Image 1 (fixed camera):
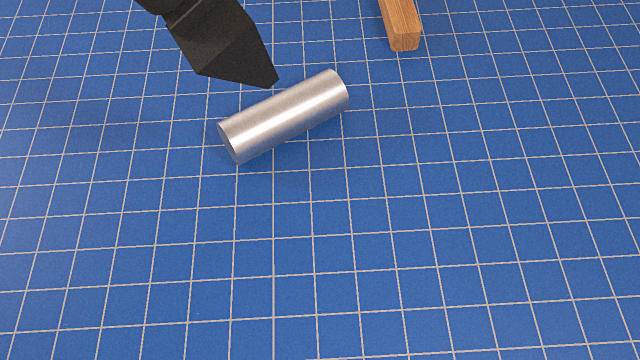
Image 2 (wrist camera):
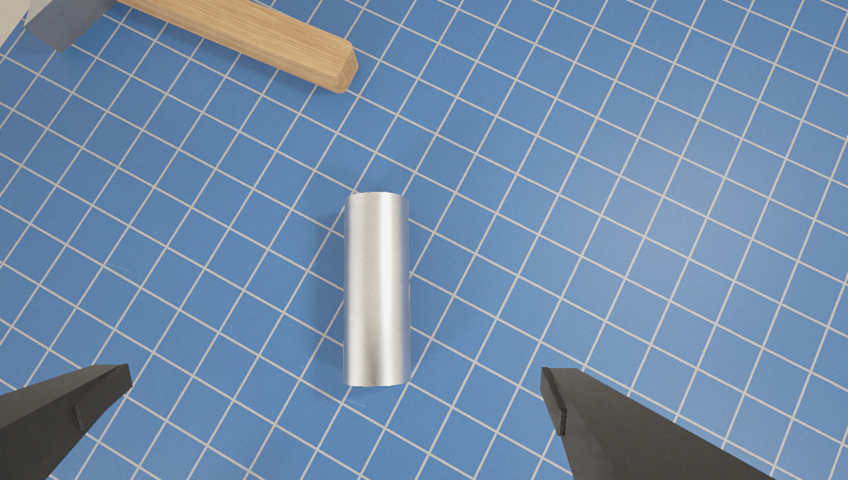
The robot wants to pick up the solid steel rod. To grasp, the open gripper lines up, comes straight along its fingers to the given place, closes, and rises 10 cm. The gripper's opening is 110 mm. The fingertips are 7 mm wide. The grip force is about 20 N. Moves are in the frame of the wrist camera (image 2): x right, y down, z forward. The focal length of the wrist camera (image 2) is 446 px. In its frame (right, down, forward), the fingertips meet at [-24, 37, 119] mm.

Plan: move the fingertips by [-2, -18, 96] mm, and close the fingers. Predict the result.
The fingers miss it, and close on air.

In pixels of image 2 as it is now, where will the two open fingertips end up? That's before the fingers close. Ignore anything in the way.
[257, 278] and [484, 279]

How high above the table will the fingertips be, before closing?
42 mm

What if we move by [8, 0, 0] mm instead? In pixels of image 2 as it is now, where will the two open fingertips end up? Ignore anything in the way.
[160, 374] and [569, 378]
